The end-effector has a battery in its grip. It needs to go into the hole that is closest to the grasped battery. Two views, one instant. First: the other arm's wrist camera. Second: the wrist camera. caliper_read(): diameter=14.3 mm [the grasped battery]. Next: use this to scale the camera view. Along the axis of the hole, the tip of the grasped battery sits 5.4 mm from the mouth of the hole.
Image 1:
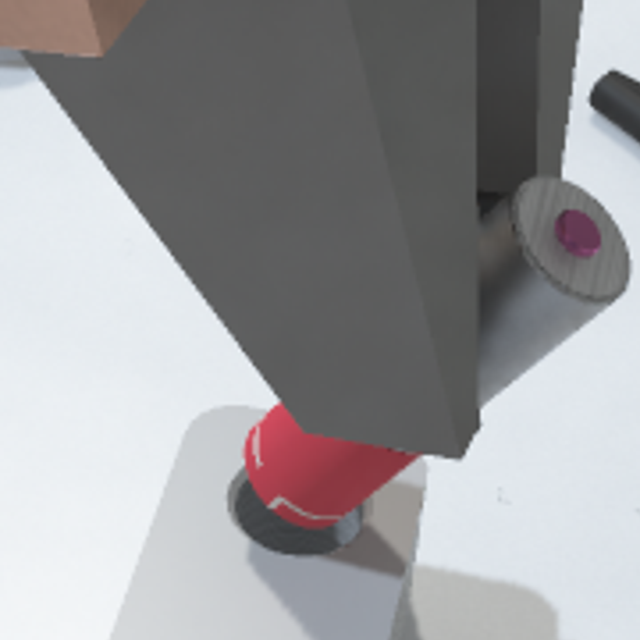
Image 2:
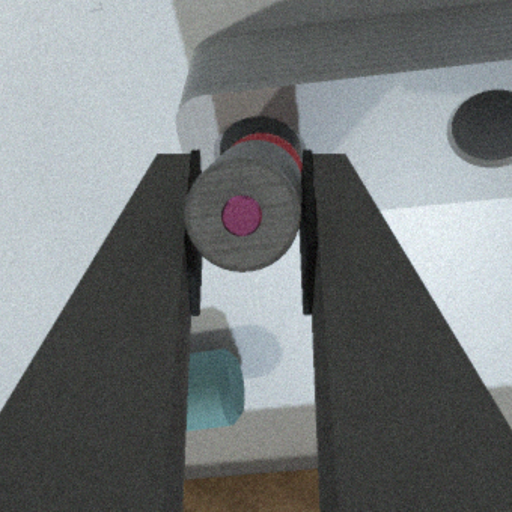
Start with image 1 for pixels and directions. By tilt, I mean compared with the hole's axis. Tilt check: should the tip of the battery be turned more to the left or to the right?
right
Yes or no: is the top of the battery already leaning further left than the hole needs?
no
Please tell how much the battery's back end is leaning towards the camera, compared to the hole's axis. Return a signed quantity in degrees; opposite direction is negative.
11
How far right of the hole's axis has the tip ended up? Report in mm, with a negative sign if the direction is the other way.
-0.6
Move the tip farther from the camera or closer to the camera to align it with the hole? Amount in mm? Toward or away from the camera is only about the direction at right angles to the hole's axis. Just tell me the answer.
0.6 mm farther
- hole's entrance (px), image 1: (300, 502)
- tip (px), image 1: (297, 471)
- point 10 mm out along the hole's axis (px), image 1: (305, 439)
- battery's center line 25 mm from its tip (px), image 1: (424, 364)
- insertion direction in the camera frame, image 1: [-0.06, 0.72, 0.69]
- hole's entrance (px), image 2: (260, 153)
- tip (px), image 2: (262, 173)
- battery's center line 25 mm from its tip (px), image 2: (253, 190)
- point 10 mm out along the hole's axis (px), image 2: (256, 187)
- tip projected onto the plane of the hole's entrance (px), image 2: (264, 155)
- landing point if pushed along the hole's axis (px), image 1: (294, 505)
